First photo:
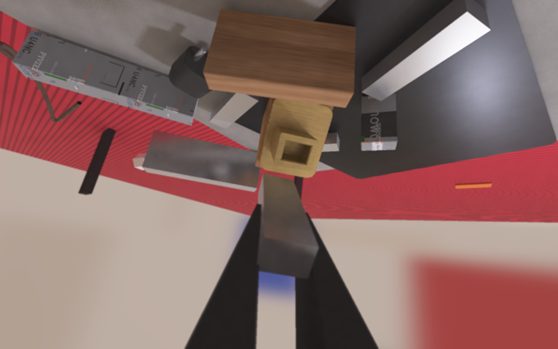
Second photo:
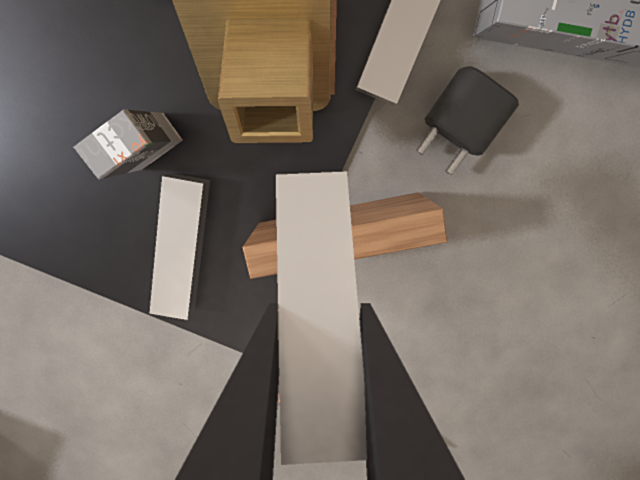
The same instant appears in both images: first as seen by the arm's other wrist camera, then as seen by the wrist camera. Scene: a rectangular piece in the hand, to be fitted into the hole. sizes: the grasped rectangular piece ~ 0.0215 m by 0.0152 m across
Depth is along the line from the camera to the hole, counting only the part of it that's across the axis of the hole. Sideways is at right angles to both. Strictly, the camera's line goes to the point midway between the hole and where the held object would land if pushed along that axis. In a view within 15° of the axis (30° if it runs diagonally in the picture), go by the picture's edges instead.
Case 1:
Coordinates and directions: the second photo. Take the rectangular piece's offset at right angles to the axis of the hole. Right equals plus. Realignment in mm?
-16 mm
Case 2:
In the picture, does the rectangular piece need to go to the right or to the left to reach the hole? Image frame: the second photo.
It needs to go to the left.
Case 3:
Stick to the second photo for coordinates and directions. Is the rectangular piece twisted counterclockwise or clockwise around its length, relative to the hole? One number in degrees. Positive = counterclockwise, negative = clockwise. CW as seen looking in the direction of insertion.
-1
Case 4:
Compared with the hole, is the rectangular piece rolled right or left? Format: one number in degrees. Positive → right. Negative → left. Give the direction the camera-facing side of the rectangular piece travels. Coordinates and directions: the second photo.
1
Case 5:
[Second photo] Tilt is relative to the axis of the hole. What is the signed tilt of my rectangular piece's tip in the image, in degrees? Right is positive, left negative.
-3°
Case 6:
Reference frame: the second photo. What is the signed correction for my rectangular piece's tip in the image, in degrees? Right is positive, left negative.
3°
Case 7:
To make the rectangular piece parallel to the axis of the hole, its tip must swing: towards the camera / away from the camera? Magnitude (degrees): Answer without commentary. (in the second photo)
1° away
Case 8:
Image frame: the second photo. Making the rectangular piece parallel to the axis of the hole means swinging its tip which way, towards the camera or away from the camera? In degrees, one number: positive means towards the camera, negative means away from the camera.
-1
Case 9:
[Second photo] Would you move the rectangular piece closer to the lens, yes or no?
No
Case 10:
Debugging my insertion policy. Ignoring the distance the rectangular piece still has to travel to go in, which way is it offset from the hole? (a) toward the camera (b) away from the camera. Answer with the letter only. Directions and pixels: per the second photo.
a
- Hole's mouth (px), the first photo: (296, 152)
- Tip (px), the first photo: (275, 186)
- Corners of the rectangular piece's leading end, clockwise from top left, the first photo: (263, 173), (293, 179), (287, 199), (258, 193)
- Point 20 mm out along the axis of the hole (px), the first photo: (301, 159)
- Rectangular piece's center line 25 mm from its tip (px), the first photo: (277, 201)
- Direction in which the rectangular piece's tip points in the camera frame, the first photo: [-0.07, -0.31, 0.95]
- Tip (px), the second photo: (311, 185)
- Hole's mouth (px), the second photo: (268, 121)
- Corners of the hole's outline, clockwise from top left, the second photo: (235, 108), (295, 107), (298, 133), (243, 134)
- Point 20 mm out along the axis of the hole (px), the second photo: (266, 165)
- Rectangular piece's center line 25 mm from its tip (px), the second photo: (315, 259)
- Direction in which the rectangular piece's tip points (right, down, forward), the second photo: [-0.05, -0.93, 0.36]
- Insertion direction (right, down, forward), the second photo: [0.00, -0.92, 0.38]
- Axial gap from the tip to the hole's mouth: 39 mm
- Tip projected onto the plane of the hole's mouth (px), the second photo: (312, 88)
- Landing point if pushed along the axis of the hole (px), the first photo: (271, 168)
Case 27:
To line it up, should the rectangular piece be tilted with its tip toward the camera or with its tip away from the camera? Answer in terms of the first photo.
Tilt it 3° with its tip toward the camera.
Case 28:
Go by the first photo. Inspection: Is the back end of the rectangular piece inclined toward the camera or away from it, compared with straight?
The back end is inclined 3° toward the camera.
